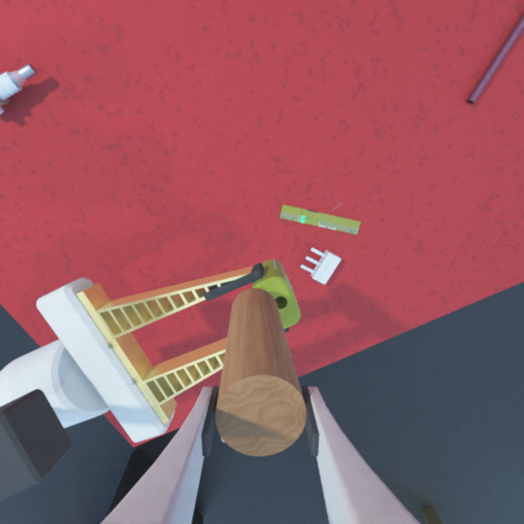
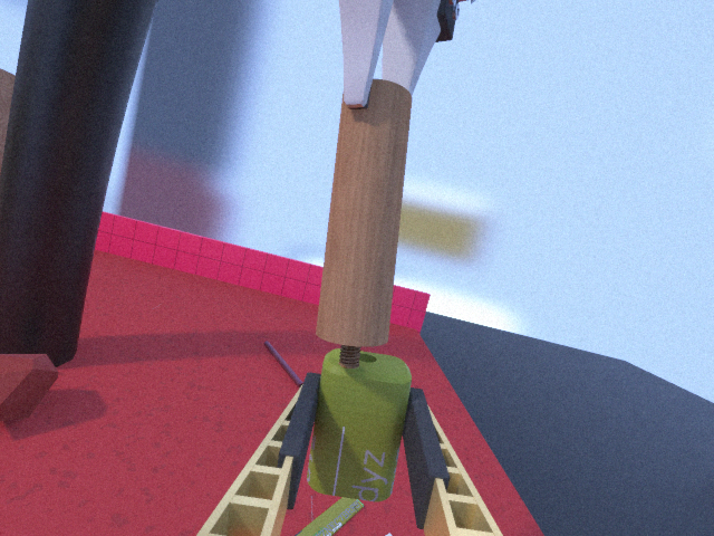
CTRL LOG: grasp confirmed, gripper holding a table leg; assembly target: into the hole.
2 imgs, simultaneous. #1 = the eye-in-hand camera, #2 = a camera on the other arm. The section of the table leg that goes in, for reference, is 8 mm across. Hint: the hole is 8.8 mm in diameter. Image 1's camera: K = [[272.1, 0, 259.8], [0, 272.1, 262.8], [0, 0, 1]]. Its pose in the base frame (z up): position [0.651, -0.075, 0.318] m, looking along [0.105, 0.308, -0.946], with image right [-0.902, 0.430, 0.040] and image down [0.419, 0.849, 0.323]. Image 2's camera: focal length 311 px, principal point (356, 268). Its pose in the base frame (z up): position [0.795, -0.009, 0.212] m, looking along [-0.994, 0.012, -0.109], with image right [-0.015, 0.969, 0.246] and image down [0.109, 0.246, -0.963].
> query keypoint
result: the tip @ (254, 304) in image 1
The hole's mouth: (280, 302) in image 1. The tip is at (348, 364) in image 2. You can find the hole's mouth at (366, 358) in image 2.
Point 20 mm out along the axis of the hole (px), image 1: (283, 315)
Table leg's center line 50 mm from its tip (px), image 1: (256, 339)
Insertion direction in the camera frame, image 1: [0.00, -0.23, 0.97]
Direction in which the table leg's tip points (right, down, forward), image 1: [-0.04, -0.17, 0.98]
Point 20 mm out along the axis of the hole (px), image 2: (373, 312)
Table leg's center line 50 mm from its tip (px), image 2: (363, 231)
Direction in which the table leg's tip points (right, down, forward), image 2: [-0.11, 0.99, 0.04]
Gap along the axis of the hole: 2 mm
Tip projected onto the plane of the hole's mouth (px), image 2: (348, 370)
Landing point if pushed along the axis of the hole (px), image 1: (254, 302)
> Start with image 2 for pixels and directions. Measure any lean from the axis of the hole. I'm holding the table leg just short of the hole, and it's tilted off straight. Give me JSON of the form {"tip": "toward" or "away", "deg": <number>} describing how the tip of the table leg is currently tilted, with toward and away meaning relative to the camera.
{"tip": "toward", "deg": 4}
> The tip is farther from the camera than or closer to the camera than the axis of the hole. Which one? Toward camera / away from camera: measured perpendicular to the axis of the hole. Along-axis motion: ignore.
Closer
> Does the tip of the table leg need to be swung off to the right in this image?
No.
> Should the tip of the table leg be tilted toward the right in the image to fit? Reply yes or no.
no
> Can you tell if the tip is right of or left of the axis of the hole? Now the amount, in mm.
Left, 6 mm
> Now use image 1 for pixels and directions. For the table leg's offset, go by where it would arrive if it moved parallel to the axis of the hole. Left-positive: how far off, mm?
17 mm
